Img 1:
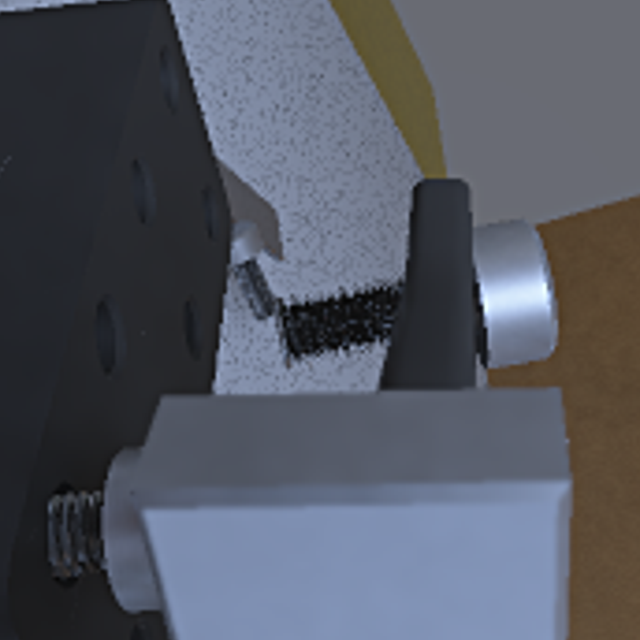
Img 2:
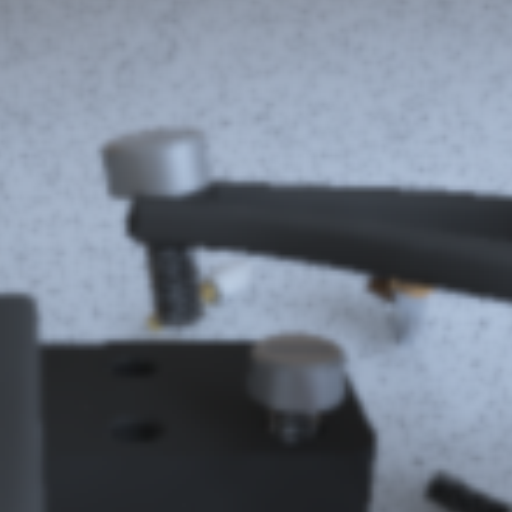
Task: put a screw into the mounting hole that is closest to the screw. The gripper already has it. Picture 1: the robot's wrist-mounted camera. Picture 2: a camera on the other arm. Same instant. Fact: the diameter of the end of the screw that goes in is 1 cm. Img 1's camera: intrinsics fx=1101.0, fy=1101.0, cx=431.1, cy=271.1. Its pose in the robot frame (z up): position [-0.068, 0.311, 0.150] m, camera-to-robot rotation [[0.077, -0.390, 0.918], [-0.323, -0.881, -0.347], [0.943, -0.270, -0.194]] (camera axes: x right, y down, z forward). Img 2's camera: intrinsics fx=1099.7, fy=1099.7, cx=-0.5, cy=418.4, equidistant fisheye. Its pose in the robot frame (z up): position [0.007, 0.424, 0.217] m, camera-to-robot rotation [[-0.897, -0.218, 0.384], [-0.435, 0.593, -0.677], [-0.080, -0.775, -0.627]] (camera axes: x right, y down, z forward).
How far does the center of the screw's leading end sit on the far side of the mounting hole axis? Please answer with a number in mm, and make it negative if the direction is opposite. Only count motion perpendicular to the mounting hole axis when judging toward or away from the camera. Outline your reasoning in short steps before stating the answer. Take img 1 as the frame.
Img 1: tip at x=280, y=333, mounting hole at x=111, y=337
Img 2: tip at x=180, y=319, mounting hole at x=135, y=428
Let g be the gap along the axis, d the offset away from img 1's camera, and s the offset downward in img 1
s ≈ 1.8 mm
In img 1 it looks 21.1 mm out along the axis: 0.95 g + 0.32 d = 21.1
In img 2 it looks 8.6 mm across the axis (right is positive): -0.71 d + 0.7 s = 8.6
Solving: g = 25.7 mm, d = -10.3 mm
Answer: -10.3

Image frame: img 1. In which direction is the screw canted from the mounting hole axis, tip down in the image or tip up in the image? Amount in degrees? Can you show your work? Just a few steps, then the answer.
Tip at x=280, y=333
30 mm back along its center line: x=503, y=293
If it were straight, that would be at x=508, y=309
The difference has a component of 16.6 px up in the image
At about 7.61 px/mm, that's 16.6 / 7.61 = 2.2 mm
Its tail end leans asin(2.2 / 30) = 4° that way, so its tip points down in the image
Answer: Down, 4°

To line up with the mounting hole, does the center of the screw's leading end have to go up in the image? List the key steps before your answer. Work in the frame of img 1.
Tip at x=280, y=333, mounting hole at x=111, y=337
Gap along the axis ≈ 25.7 mm
Pushed straight in, it lands at x=86, y=353
Its miss has a component of 13.6 px down in the image
Scale that way ≈ 7.35 px/mm
Offset = 13.6 / 7.35 = 1.9 mm
Answer: Yes

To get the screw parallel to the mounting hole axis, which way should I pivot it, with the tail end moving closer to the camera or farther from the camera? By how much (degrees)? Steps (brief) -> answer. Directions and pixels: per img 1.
If it were straight, the screw would be seen about 80° from end-on
It's seen about 87° from end-on
Its tail end leans 87 - 80 = 7° farther from the camera, so its tip points closer to the camera
Answer: Closer, 7°

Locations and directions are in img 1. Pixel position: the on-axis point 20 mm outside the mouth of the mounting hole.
x=251, y=322

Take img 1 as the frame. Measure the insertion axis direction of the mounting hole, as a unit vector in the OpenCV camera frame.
[-0.99, 0.10, 0.03]

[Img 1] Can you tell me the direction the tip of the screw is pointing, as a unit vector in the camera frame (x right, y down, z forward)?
[-0.98, 0.17, -0.09]

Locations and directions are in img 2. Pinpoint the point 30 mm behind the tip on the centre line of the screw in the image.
x=156, y=163

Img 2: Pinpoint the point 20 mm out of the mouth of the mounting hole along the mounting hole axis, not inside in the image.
x=134, y=336

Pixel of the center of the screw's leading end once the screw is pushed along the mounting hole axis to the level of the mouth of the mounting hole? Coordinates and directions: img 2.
x=179, y=441
